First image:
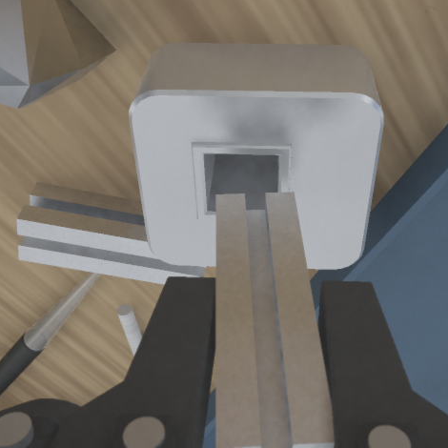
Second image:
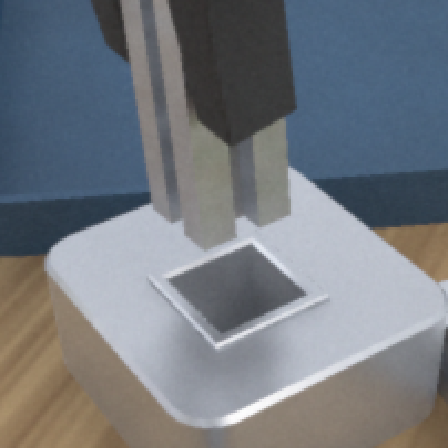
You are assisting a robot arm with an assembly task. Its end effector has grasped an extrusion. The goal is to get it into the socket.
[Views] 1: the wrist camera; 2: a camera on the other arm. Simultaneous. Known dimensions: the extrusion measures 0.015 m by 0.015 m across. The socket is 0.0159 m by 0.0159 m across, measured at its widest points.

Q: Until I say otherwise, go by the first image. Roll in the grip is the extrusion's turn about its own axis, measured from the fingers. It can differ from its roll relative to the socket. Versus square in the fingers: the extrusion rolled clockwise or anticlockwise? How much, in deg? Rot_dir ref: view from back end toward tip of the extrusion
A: 0°
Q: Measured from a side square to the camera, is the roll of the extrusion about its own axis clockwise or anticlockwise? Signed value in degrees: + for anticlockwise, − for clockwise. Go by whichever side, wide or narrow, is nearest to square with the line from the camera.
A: -4
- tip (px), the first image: (255, 222)
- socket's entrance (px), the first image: (241, 186)
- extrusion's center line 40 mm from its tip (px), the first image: (270, 409)
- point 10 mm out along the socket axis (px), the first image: (239, 216)
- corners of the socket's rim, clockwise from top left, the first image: (202, 155), (279, 156), (277, 214), (206, 212)
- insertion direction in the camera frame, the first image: [0.04, -0.60, 0.80]
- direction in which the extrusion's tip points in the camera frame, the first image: [-0.05, -0.60, 0.80]
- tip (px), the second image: (220, 211)
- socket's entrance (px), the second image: (236, 283)
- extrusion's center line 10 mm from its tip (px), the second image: (214, 151)
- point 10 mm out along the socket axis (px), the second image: (234, 231)
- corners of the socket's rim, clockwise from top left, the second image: (166, 276), (251, 240), (308, 291), (221, 331)
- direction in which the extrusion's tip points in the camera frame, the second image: [0.08, 0.74, 0.67]
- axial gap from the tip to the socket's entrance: 0.0118 m
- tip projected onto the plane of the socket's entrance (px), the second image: (224, 273)
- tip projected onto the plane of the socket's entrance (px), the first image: (257, 185)
